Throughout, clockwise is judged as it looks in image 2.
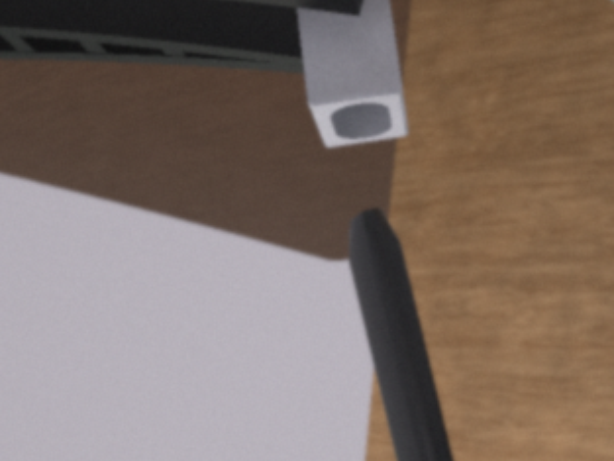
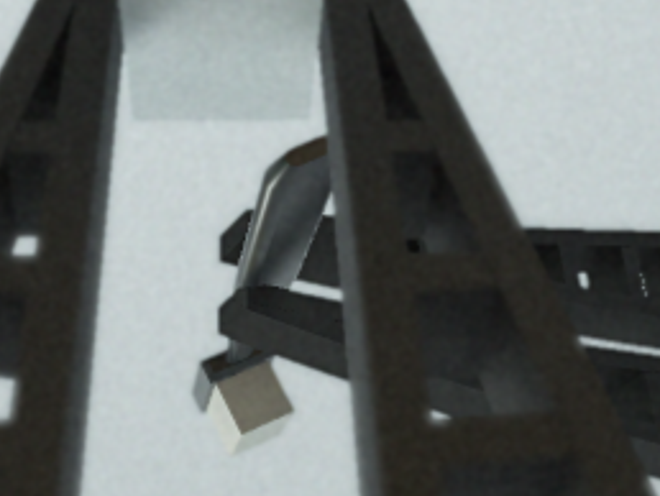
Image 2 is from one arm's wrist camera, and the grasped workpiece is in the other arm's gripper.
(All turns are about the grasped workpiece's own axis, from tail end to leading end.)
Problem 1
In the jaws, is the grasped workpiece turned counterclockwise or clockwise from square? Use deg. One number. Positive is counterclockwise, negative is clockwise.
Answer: 27
